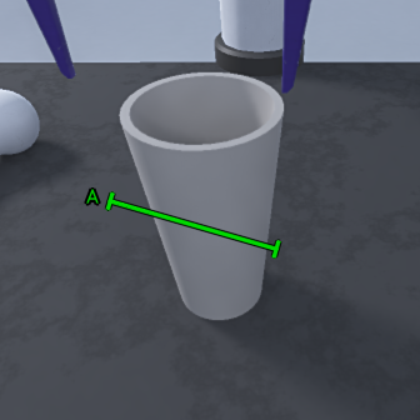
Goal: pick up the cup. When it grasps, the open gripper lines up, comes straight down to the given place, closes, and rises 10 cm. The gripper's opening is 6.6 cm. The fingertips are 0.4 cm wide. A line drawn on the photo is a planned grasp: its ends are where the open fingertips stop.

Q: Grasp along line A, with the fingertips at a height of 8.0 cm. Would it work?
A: No.
